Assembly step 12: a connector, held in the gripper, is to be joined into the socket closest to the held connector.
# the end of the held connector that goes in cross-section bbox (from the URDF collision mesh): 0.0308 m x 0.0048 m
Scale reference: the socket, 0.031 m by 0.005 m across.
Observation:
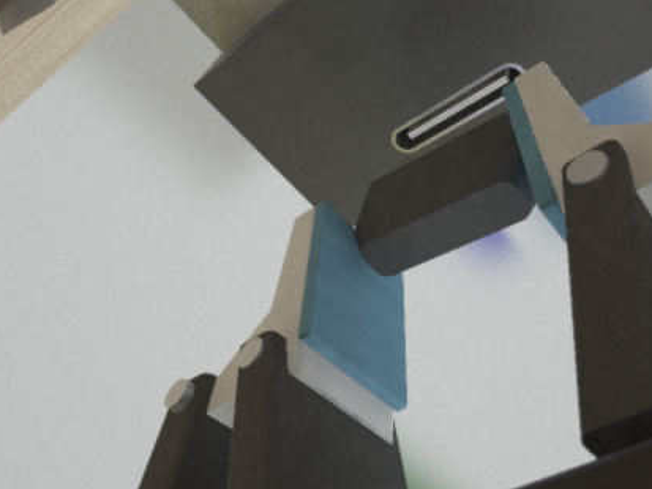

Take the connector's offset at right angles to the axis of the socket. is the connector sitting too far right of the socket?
yes

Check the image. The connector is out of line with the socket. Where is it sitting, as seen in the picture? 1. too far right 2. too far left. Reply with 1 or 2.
1

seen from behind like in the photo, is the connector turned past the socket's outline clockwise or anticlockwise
clockwise

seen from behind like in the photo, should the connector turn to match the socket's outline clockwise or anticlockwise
anticlockwise

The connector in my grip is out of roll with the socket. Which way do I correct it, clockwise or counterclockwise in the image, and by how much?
Counterclockwise, by 2°.
